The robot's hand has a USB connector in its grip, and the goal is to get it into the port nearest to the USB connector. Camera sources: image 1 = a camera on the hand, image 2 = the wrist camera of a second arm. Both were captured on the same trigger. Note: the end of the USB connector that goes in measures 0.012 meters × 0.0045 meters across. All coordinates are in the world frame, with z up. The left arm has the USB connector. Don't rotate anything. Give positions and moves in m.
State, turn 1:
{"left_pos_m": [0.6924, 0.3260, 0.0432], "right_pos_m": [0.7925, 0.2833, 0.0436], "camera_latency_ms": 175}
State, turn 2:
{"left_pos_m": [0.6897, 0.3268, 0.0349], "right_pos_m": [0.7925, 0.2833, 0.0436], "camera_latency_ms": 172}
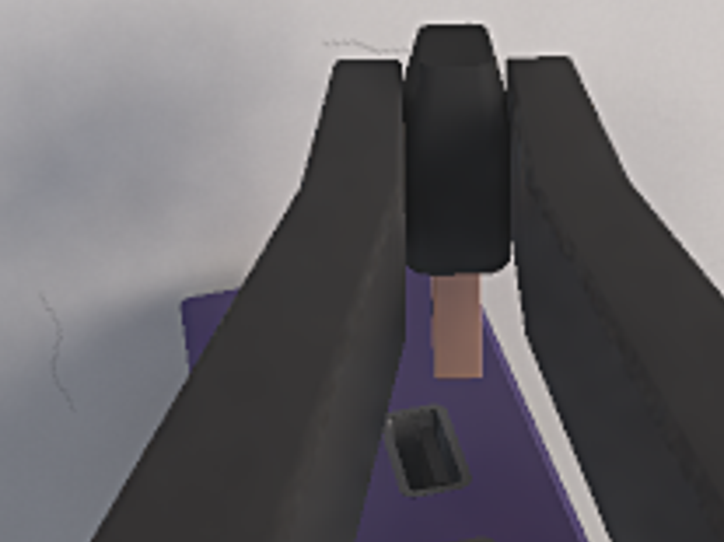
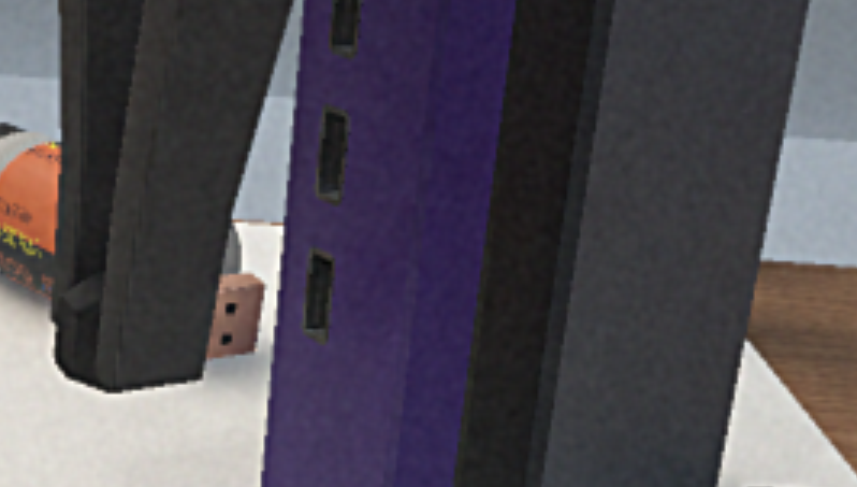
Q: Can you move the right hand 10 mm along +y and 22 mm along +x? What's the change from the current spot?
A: [0.0220, 0.0100, 0.0000]
